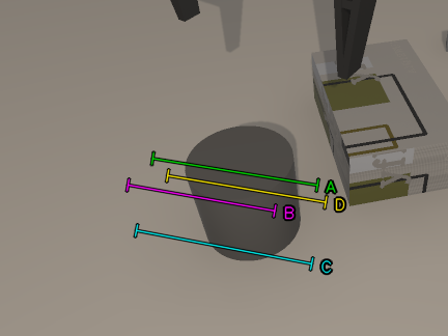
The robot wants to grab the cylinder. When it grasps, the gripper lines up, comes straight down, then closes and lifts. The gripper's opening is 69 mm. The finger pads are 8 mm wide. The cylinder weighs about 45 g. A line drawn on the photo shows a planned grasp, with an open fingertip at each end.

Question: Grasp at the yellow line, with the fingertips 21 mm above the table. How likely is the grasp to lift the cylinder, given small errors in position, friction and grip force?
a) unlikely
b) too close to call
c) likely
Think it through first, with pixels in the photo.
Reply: Open fingertips: (167, 175) and (325, 202)
Way in: clear.
The fingers overlap it by 16 mm from their tips.
Width at the pads: 40 mm
Once gripped, the pads press on it head-on.
Weight: about 45 g
Center of mass: (247, 193), 1 mm horizontally from the middle of where it's gripped
The pads can hold that.
Answer: c
